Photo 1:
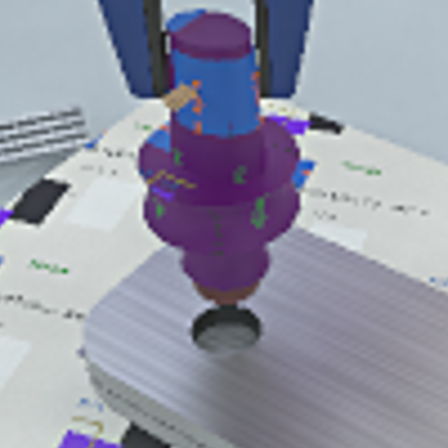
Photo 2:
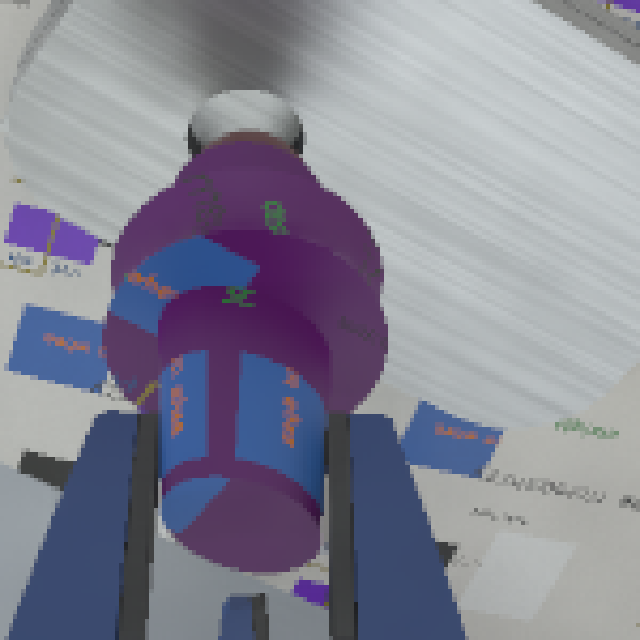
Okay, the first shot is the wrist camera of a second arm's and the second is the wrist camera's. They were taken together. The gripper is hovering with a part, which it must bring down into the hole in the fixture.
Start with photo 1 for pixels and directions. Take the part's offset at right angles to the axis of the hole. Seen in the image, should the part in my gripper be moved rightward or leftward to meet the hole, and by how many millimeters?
Leftward, 0.8 mm

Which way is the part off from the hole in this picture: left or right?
right

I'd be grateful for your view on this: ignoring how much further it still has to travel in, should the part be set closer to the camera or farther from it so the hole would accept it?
closer
